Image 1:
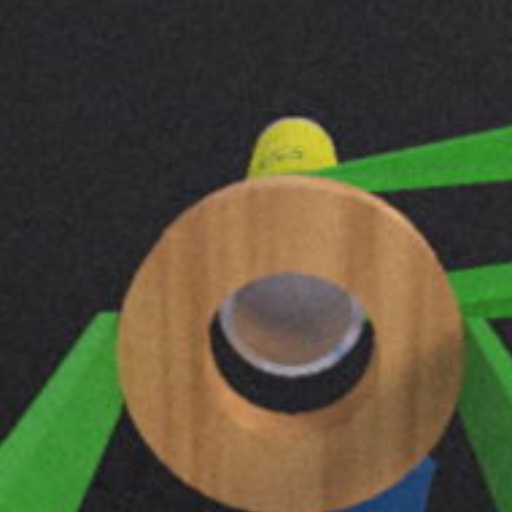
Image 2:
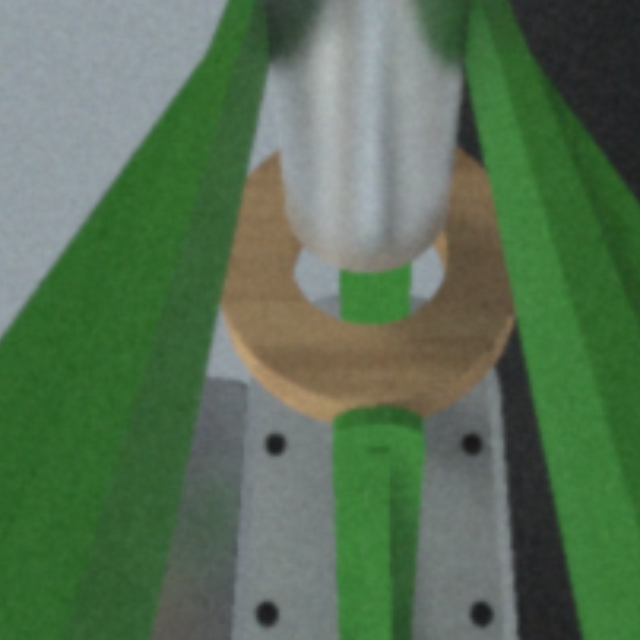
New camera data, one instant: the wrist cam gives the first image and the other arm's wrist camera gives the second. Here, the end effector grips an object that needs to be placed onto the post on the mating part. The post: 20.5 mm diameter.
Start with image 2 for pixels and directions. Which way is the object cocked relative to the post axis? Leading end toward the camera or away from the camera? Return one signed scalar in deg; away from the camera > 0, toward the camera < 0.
0
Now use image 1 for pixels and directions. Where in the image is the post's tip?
(292, 310)
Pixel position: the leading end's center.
(291, 337)
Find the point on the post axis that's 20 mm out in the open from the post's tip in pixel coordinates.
(291, 356)
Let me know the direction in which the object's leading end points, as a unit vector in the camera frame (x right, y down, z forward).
[0.00, -0.29, 0.96]
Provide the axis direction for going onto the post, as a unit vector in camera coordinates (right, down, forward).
[-0.01, -0.29, 0.96]
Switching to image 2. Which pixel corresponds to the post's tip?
(367, 205)
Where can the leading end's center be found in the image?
(368, 250)
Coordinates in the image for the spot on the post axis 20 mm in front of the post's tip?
(367, 278)
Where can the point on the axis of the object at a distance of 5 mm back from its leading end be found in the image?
(368, 267)
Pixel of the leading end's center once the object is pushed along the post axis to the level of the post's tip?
(369, 205)
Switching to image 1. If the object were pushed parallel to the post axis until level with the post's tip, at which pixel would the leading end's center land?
(292, 311)
